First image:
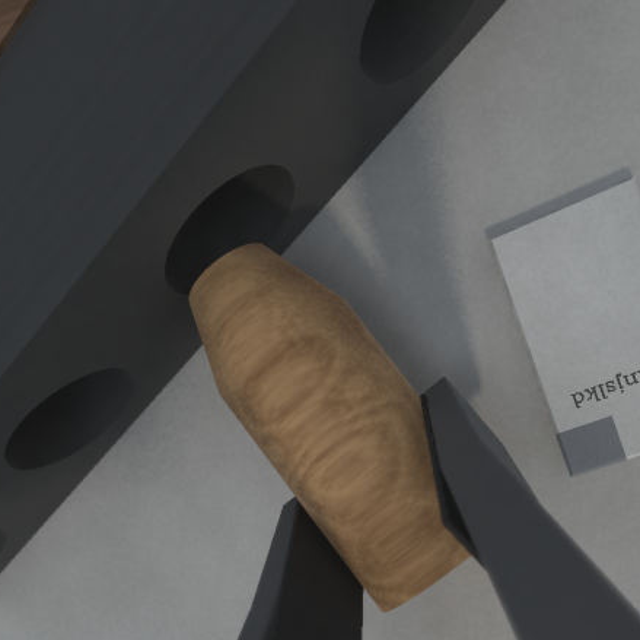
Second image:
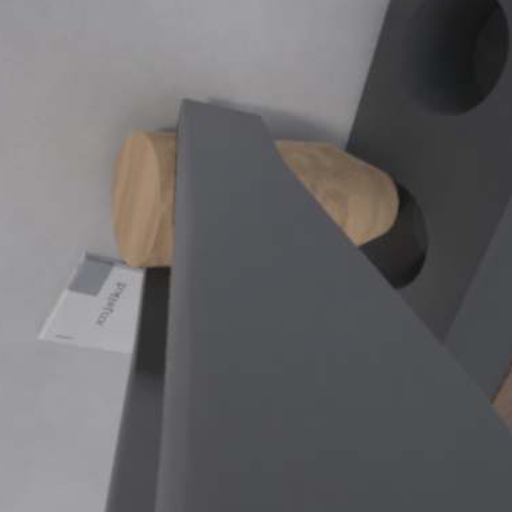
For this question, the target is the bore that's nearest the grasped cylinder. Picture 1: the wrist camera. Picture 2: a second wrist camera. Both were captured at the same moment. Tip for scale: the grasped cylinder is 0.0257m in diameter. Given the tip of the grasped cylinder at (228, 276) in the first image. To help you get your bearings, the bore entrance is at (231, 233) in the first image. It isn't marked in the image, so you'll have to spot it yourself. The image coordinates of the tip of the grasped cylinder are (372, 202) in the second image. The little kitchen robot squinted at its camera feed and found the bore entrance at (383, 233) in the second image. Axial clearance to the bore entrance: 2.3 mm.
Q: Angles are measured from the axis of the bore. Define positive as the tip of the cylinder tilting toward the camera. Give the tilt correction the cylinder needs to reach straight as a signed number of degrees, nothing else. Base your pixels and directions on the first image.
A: -2
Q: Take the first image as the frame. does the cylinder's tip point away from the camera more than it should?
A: no
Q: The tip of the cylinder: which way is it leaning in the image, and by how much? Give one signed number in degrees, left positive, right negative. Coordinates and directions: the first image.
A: -5°
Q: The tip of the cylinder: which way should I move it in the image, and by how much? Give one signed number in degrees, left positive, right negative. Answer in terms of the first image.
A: 5°
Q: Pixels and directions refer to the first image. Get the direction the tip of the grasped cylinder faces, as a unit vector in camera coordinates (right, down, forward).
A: [-0.60, -0.80, 0.05]
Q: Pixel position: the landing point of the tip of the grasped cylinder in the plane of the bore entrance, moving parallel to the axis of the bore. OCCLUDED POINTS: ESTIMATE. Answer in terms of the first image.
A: (219, 266)
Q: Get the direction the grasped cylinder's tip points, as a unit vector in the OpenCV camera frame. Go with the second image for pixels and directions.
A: [0.90, 0.02, 0.43]
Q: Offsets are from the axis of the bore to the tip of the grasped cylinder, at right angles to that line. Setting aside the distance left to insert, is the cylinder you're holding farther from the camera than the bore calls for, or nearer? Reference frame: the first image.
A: Farther
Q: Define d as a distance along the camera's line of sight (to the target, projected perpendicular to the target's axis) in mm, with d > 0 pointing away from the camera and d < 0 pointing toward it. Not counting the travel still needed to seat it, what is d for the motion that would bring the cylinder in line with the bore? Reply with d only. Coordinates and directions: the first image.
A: -5
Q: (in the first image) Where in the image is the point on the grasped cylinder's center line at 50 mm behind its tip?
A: (411, 518)
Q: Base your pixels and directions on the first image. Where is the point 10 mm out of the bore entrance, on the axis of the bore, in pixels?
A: (273, 278)
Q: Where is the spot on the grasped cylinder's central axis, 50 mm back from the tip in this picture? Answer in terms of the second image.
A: (176, 199)
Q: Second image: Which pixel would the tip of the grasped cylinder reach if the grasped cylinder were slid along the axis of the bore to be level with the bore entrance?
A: (379, 201)
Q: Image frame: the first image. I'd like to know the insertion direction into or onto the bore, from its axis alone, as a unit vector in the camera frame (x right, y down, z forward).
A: [-0.66, -0.74, 0.10]
